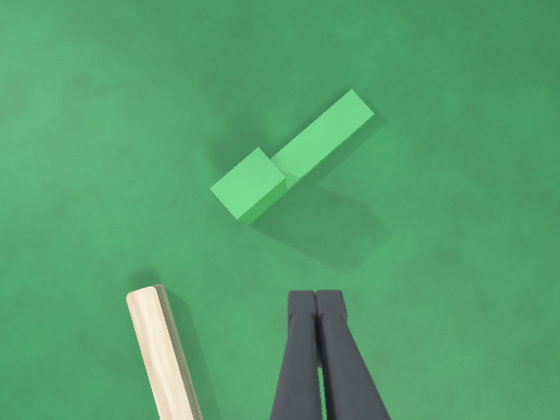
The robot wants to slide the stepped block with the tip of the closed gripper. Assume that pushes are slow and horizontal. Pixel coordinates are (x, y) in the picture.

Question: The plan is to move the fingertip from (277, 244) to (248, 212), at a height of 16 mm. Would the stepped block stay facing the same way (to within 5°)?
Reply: No
